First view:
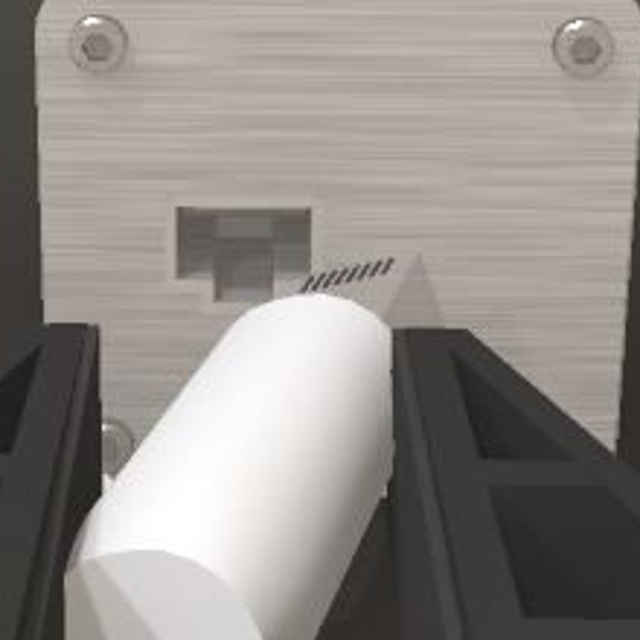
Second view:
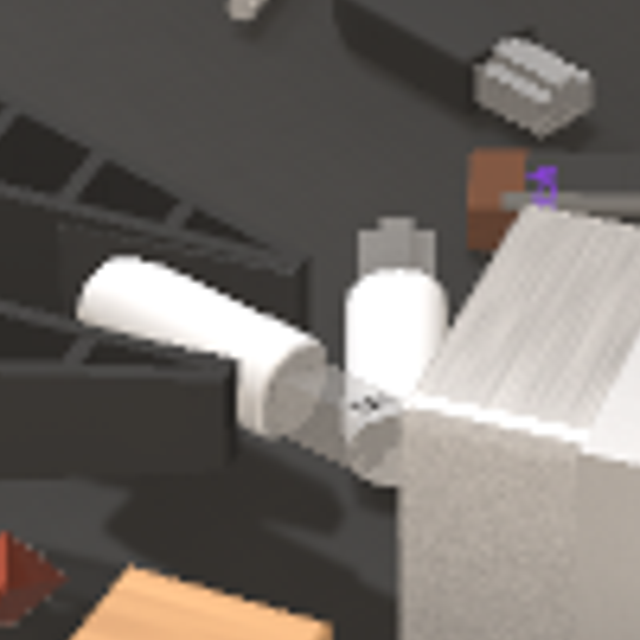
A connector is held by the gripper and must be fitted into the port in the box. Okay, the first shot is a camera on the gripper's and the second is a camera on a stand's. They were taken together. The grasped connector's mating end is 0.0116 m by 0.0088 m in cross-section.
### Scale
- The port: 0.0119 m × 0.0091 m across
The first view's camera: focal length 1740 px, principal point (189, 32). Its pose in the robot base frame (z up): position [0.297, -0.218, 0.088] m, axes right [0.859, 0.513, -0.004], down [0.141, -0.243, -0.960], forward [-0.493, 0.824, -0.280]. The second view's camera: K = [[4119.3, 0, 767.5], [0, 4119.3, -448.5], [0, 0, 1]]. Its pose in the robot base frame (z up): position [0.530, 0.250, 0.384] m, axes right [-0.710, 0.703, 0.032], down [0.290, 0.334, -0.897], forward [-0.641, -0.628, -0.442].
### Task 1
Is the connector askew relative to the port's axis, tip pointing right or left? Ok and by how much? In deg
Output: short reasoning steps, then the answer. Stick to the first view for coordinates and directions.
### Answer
Tip at (367, 301)
30 mm back along its center line: (257, 481)
If it were straight, that would be at (396, 500)
The difference has a component of 137.3 px left
At about 15.33 px/mm, that's 137.3 / 15.33 = 9.0 mm
Its rear end leans asin(9.0 / 30) = 17° that way, so its tip points right
Final answer: right, 17°
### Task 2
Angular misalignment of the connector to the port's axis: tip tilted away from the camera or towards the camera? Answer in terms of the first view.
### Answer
away
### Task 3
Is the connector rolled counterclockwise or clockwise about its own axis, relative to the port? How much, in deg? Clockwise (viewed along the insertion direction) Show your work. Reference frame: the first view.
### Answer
Across its tip, its midline runs from (349, 252) to (384, 350)
Matched to the port, that would run from (368, 251) to (365, 351)
So it's rolled about 21° counterclockwise
Final answer: counterclockwise, 21°
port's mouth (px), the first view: (243, 244)
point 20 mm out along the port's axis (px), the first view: (242, 347)
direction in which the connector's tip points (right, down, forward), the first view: [0.33, -0.25, 0.91]
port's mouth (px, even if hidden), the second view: (488, 407)
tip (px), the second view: (379, 432)
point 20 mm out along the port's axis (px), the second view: (352, 378)
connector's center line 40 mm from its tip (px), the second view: (157, 323)
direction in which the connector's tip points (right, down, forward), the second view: [0.83, 0.28, -0.48]
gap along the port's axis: 12.0 mm
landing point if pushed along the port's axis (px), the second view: (462, 450)
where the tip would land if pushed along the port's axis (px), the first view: (358, 243)
